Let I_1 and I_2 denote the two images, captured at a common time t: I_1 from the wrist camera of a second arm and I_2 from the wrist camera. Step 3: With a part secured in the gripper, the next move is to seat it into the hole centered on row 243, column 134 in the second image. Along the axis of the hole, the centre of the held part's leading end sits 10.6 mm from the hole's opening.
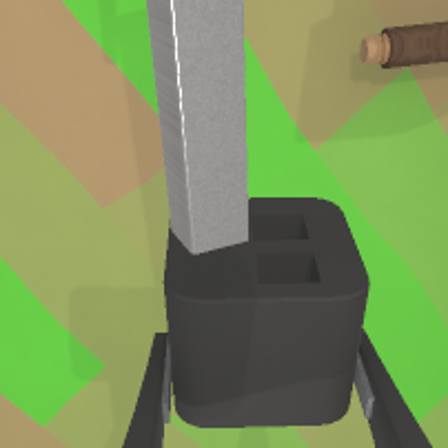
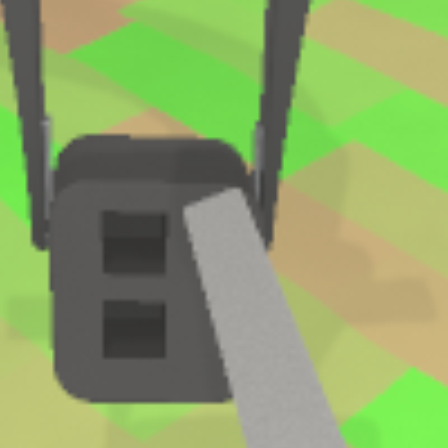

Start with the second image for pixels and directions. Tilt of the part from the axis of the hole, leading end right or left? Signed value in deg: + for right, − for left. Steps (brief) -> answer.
Leading end at x=221, y=225
50 mm back along its center line: x=264, y=352
If it were straight, that would be at x=252, y=348
The difference has a component of 12.3 px right
At about 7.71 px/mm, that's 12.3 / 7.71 = 1.6 mm
Its tail end leans asin(1.6 / 50) = 2° that way, so its leading end points left
Answer: -2
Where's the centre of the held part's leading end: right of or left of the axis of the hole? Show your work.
Leading end at x=221, y=225, hole at x=134, y=243
Gap along the axis ≈ 10.6 mm
Pushed straight in, it lands at x=216, y=205
Its miss has a component of 86.9 px right
Scale that way ≈ 5.81 px/mm
Offset = 86.9 / 5.81 = 15.0 mm
Answer: right
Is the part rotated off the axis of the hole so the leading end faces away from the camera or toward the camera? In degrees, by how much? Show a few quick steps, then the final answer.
Leading end at x=221, y=225
50 mm back along its center line: x=264, y=352
If it were straight, that would be at x=252, y=348
The difference has a component of 6.2 px away from the camera
At about 7.13 px/mm, that's 6.2 / 7.13 = 0.9 mm
Its tail end leans asin(0.9 / 50) = 1° that way, so its leading end points toward the camera
Answer: toward, 1°
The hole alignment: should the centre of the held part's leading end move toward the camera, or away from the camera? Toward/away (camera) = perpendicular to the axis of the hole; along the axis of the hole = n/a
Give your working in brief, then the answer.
The second image: leading end at x=221, y=225, hole at x=134, y=243
The first image: leading end at x=209, y=234, hole at x=286, y=267
Let g be the gap along the axis, d the offset away from the second image's camera, and s the offset to the right in the second image
s ≈ 14.9 mm
In the second image it looks -2.5 mm out along the axis: 0.32 g + 0.94 d - 0.1 s = -2.5
In the first image it looks 4.6 mm out along the axis: 0.86 g + 0.49 d - 0.15 s = 4.6
Solving: g = 10.6 mm, d = -4.7 mm
Answer: away
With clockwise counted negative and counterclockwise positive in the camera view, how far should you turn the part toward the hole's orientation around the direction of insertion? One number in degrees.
-23°
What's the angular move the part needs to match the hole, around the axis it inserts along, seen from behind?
23 degrees clockwise
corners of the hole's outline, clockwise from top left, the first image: x=254, y=252, x=312, y=251, x=321, y=282, x=258, y=284
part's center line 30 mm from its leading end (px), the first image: x=195, y=28
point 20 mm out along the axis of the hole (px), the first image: x=293, y=160
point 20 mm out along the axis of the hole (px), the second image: x=136, y=285
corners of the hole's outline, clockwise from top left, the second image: x=101, y=211, x=167, y=212, x=166, y=275, x=102, y=274
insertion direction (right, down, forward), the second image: [-0.11, -0.53, 0.84]
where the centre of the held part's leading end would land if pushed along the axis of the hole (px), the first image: x=211, y=289
